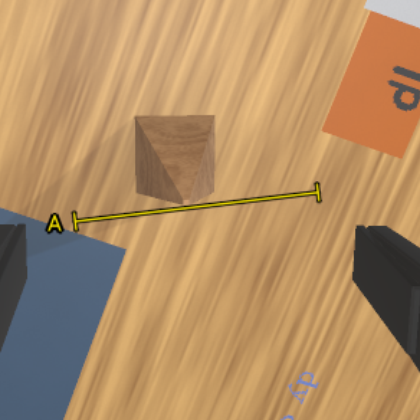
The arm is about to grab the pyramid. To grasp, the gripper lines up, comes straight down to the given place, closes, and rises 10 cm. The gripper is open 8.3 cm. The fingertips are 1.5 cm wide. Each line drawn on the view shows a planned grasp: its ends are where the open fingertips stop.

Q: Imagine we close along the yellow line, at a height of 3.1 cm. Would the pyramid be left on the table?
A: No.
